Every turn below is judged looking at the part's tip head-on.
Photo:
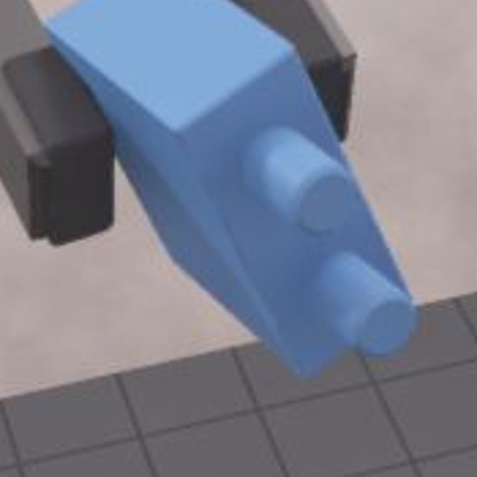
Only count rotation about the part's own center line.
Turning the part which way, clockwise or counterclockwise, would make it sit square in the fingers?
Clockwise

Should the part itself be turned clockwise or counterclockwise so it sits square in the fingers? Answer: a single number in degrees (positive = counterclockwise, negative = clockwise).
-16.8
